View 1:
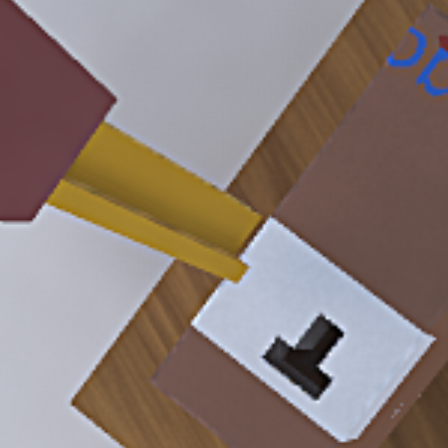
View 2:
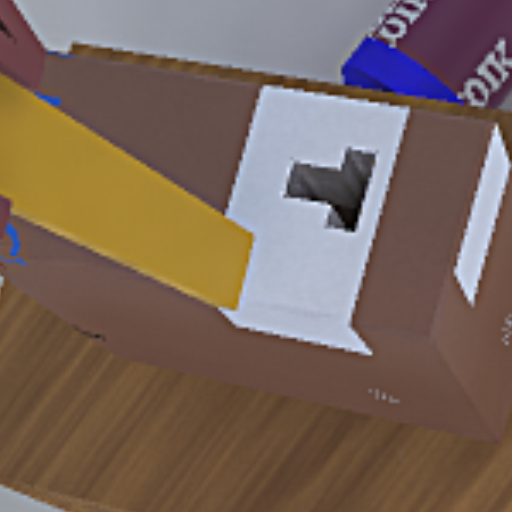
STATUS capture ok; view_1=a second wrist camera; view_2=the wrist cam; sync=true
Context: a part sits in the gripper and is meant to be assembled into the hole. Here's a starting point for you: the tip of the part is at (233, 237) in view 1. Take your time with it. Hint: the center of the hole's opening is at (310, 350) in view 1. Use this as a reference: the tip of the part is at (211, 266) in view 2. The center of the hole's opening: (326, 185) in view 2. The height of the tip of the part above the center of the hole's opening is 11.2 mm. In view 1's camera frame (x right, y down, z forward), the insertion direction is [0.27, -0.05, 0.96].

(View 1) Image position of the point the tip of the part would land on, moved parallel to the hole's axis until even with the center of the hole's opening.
(253, 245)
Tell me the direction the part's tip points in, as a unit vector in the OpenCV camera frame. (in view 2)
[0.36, 0.02, 0.93]
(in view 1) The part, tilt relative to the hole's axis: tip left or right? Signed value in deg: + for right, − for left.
5.5
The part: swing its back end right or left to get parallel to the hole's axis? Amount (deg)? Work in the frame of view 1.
5.5° right
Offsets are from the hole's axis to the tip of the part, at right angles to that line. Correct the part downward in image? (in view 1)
Yes
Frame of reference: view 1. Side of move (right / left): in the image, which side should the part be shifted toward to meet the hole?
Right
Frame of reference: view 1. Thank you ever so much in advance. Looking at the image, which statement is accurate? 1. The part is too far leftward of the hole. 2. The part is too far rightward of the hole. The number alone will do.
1
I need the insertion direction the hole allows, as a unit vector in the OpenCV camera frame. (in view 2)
[0.33, 0.14, 0.93]
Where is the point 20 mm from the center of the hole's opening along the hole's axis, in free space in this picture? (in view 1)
(279, 347)
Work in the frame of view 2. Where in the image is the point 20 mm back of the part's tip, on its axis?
(143, 230)
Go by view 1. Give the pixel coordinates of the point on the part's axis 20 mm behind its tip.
(172, 206)
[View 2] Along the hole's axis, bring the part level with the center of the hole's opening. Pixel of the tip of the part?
(240, 295)
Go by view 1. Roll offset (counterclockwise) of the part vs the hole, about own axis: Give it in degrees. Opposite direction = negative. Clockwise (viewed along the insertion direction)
0.0
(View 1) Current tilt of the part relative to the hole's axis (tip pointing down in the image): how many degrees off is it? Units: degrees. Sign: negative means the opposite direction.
4.0
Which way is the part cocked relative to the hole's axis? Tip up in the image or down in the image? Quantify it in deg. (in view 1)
4.0° down
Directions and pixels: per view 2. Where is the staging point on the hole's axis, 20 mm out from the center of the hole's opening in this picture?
(281, 116)
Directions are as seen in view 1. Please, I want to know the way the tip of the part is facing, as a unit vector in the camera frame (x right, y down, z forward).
[0.36, 0.02, 0.93]
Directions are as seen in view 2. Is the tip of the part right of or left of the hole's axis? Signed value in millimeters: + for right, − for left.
-9
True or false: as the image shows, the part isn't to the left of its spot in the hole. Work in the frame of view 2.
False
